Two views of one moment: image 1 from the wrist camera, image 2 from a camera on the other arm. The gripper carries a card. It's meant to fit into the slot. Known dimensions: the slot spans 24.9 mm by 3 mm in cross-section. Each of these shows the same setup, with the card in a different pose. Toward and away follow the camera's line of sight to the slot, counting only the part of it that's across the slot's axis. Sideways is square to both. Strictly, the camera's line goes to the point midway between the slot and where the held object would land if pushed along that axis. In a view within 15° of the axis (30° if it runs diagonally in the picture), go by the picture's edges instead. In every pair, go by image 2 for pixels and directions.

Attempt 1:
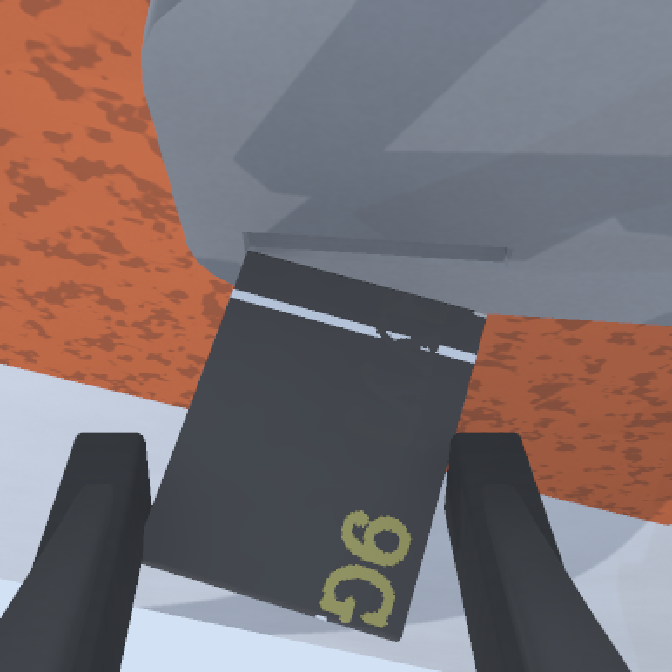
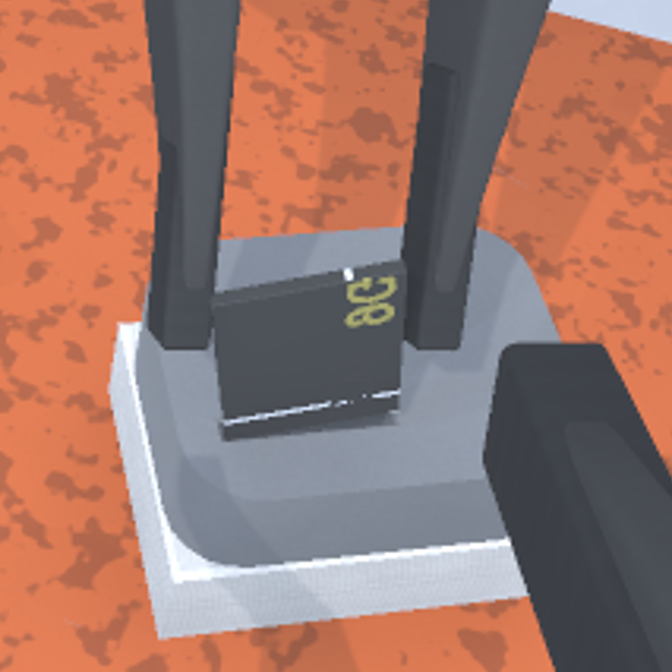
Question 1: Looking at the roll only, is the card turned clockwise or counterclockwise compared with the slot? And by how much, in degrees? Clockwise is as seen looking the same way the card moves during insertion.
2° clockwise
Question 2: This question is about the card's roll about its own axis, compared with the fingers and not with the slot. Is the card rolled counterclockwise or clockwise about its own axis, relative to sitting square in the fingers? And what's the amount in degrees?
0°
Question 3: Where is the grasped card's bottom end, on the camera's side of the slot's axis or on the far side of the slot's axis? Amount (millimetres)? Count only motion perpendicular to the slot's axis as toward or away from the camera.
1.9 mm to the camera's side
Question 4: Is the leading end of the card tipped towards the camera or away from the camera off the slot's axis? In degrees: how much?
5° away
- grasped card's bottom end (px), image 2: [310, 420]
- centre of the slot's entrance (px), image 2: [308, 421]
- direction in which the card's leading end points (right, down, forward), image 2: [0.13, 0.58, 0.80]

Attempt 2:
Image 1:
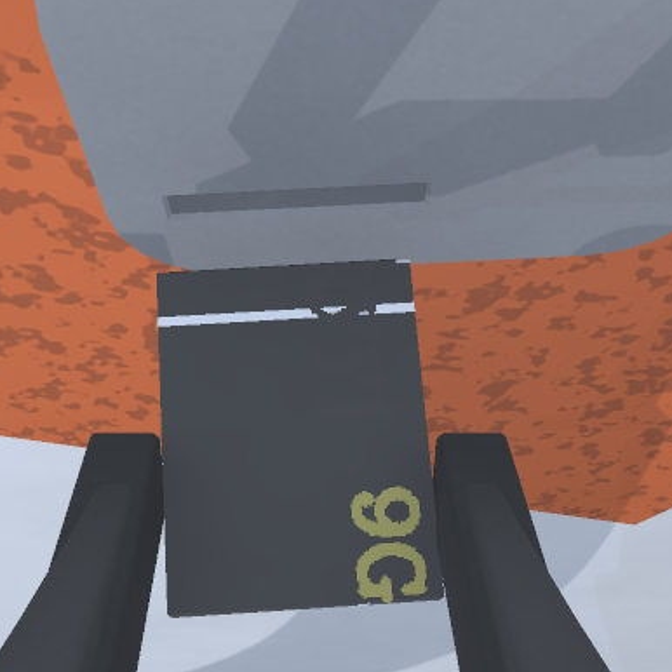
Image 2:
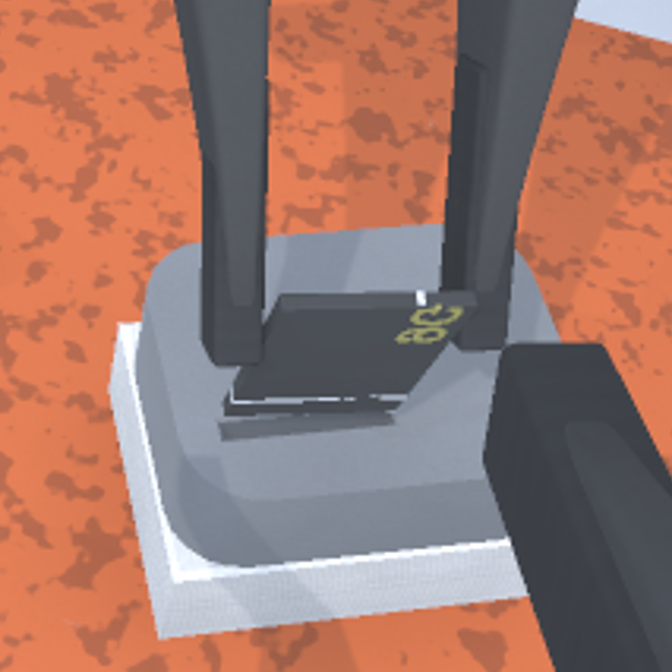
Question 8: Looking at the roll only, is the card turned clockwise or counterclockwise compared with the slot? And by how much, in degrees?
3° clockwise
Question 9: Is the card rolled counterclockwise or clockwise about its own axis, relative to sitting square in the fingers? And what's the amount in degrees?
1° clockwise
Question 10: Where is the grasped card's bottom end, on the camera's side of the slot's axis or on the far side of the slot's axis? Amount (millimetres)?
2.3 mm to the camera's side
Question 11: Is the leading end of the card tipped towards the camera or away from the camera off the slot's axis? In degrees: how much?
8° away
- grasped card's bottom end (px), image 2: [309, 407]
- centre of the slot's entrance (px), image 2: [308, 421]
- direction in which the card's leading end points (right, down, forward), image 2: [-0.14, 0.45, 0.88]

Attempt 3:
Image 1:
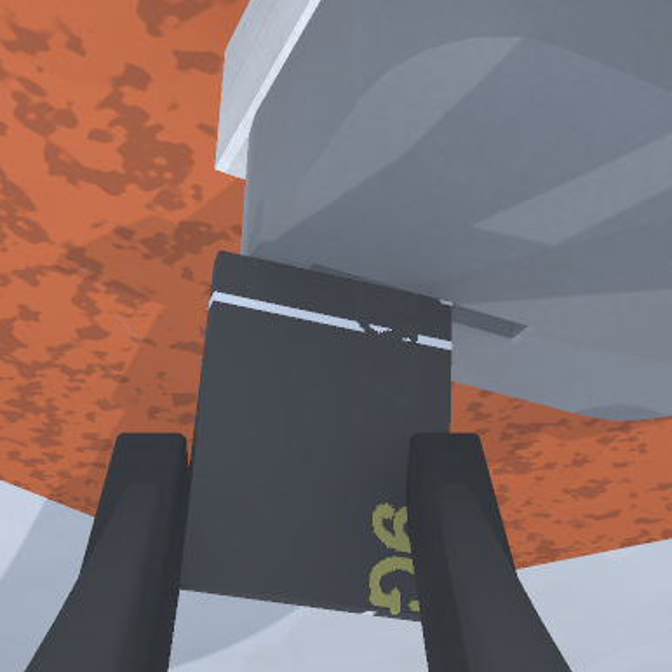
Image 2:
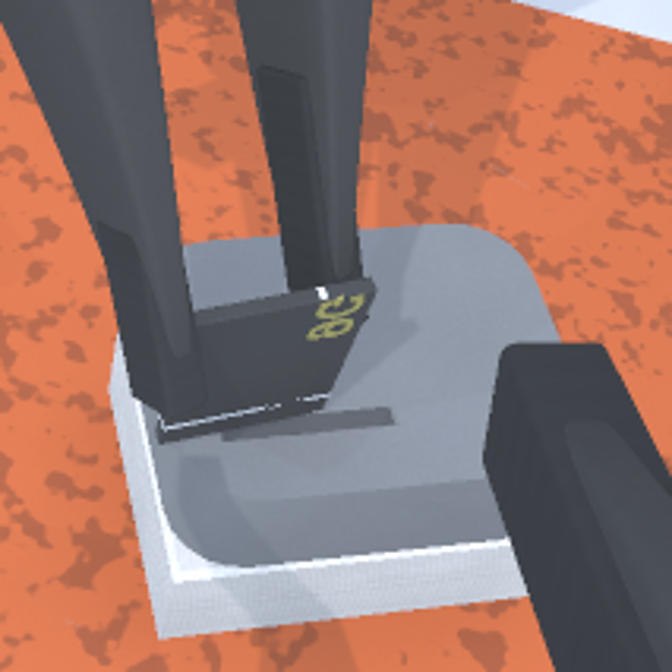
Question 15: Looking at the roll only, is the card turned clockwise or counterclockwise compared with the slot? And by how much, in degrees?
7° counterclockwise
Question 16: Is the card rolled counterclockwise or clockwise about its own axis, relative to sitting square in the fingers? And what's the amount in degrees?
17° clockwise
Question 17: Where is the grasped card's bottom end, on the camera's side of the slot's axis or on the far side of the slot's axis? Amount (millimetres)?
3.9 mm to the camera's side
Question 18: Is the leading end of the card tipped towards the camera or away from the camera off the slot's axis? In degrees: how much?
5° away
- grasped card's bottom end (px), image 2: [238, 421]
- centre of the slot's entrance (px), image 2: [308, 421]
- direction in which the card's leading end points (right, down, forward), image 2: [-0.09, 0.52, 0.85]
